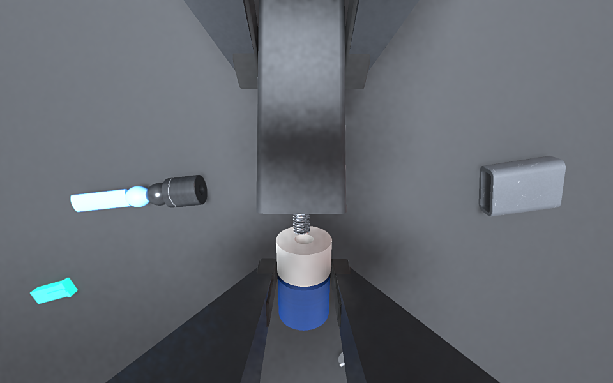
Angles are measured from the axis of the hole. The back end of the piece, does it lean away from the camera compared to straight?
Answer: Yes
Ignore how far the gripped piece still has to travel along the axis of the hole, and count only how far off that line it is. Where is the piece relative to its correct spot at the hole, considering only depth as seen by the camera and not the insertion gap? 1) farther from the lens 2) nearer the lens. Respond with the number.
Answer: 2
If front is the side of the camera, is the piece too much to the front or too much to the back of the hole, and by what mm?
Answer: Too much to the front, 5 mm.
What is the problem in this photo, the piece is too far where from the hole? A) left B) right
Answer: A
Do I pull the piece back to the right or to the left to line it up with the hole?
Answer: right
